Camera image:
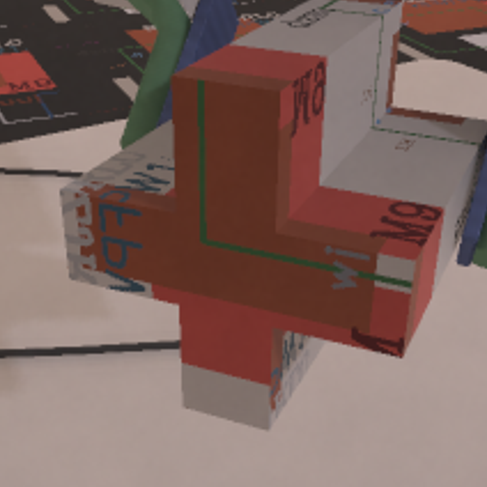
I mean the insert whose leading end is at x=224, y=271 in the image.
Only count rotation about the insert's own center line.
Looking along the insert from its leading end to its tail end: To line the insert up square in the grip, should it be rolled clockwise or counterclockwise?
clockwise
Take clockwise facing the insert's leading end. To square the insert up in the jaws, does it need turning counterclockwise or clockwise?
clockwise
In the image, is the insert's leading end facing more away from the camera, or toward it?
toward
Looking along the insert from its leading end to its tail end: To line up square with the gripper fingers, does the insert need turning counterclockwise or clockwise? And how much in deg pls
5.3° clockwise
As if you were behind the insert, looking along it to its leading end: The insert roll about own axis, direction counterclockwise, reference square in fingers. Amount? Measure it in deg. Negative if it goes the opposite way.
-5.3
